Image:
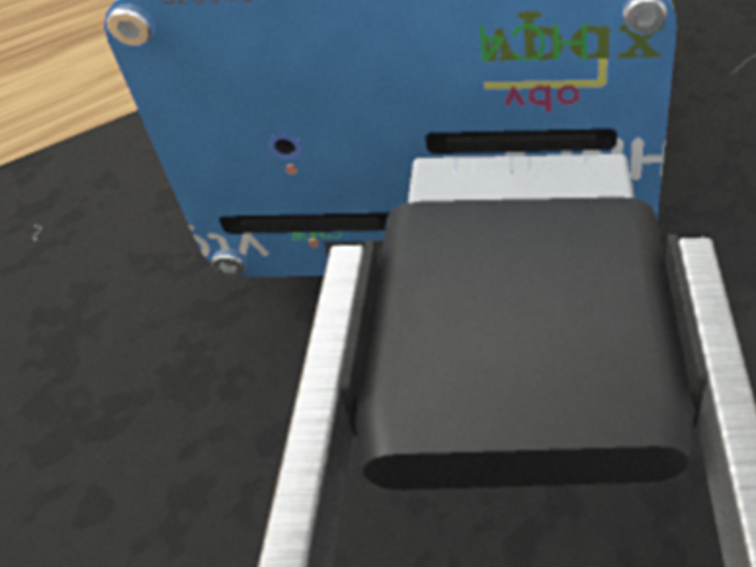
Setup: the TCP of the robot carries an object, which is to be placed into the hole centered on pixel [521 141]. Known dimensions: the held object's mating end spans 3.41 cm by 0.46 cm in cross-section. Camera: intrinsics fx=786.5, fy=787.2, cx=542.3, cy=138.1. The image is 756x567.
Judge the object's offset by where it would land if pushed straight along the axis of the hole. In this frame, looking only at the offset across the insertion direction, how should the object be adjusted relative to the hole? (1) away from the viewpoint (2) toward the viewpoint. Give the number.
1

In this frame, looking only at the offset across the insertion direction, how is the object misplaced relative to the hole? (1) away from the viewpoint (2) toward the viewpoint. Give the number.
2

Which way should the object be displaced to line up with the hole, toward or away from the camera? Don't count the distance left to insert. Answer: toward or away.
away
